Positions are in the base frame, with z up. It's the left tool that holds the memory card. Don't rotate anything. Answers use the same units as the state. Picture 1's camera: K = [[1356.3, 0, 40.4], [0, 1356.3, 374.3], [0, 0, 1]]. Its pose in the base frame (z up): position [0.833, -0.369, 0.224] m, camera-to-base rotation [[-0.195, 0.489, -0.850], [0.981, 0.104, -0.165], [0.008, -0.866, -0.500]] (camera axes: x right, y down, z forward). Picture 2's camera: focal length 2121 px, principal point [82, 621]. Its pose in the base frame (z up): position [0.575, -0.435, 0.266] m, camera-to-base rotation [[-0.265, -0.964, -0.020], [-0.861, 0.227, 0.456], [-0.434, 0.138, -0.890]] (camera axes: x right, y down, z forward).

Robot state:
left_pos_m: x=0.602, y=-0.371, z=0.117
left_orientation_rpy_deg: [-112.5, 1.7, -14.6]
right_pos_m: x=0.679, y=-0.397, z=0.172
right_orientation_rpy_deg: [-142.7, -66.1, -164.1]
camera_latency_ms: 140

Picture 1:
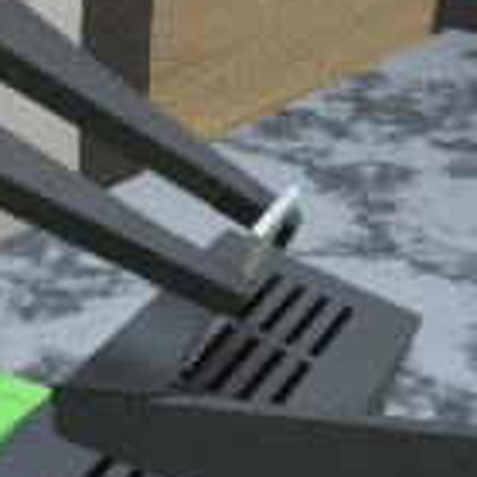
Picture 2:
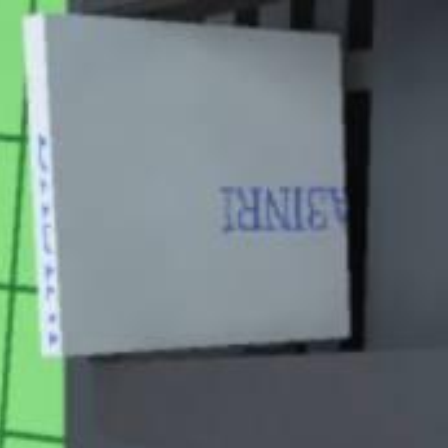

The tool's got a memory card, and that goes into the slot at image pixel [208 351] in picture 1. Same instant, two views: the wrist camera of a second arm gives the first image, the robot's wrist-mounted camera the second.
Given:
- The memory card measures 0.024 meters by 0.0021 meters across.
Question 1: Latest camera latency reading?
140 ms
